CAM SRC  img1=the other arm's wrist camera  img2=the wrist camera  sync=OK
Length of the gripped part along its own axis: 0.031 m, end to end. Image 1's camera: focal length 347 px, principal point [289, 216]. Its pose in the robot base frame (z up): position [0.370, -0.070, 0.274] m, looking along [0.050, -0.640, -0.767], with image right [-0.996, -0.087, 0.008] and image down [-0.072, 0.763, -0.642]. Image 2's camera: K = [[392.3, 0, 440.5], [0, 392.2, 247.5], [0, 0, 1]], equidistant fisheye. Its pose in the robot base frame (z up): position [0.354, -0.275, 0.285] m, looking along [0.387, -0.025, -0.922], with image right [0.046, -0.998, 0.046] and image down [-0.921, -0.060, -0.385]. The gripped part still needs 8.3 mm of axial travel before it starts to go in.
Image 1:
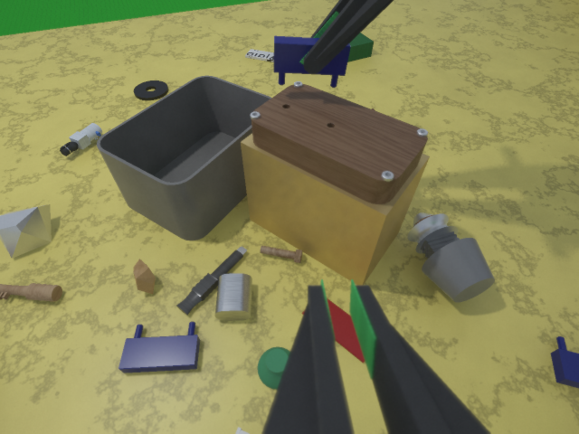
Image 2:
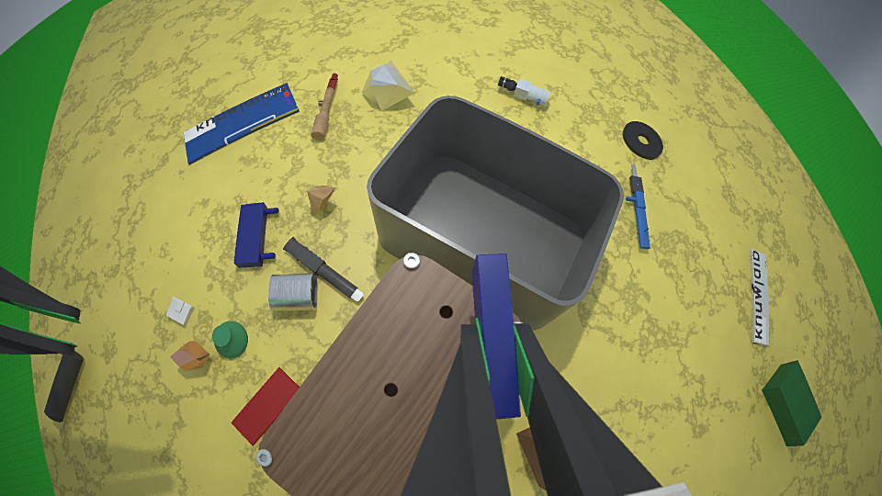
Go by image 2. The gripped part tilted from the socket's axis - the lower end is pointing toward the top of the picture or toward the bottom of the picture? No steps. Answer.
up
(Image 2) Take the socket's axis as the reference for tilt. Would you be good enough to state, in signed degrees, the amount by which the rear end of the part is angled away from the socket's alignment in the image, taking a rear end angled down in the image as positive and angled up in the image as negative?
+2.9°
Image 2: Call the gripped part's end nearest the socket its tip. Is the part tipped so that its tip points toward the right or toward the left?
Its tip points toward the right.
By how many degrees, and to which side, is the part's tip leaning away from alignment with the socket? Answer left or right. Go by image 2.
2.6 degrees, right
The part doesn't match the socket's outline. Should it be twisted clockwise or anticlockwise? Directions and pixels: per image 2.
clockwise
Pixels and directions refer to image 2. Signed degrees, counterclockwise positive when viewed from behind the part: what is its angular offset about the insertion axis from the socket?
+37.0
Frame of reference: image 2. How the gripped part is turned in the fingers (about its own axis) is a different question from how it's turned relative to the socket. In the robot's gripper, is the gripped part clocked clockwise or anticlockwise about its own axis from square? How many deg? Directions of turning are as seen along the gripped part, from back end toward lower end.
2.9 deg anticlockwise
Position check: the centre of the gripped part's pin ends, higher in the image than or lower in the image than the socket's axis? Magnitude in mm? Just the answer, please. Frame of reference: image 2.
1 mm higher
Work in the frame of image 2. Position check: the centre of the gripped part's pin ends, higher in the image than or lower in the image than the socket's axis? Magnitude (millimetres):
1 mm higher
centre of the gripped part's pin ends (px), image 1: [307, 85]
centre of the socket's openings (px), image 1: [308, 115]
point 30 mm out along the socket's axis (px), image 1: [310, 72]
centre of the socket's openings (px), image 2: [419, 350]
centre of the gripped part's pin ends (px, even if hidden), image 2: [486, 345]
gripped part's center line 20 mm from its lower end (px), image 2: [493, 338]
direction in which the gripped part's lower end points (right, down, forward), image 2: [0.00, 0.34, 0.94]
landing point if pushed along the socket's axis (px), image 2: [483, 348]
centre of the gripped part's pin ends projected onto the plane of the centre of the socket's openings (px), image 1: [307, 95]
